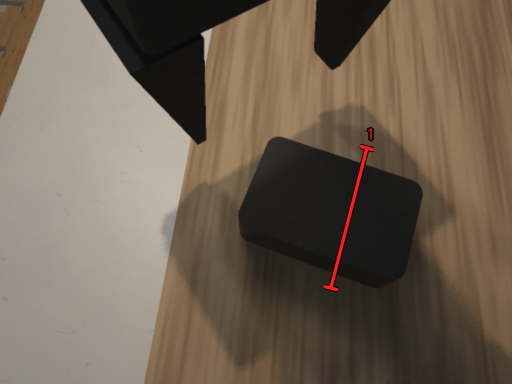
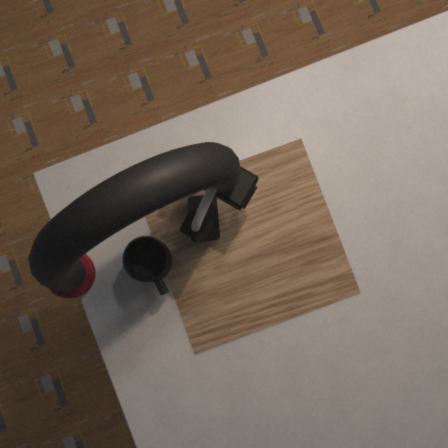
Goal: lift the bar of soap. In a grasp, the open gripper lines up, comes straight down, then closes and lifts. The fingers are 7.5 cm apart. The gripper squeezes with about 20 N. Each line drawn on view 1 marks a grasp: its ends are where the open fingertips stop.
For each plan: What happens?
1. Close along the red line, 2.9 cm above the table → The fingers miss it, and close on air.
